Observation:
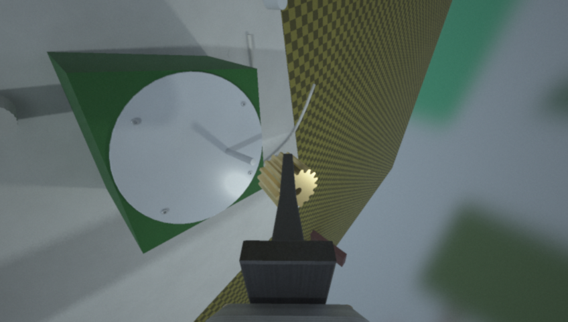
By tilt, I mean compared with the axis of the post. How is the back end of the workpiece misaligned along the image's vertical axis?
Tilted down

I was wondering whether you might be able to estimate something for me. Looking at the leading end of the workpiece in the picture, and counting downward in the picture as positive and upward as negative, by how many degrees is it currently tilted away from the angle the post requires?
-16°

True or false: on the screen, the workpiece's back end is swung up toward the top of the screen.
False

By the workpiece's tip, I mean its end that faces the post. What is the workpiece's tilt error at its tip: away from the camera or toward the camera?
The tip is off by 7° away from the camera.
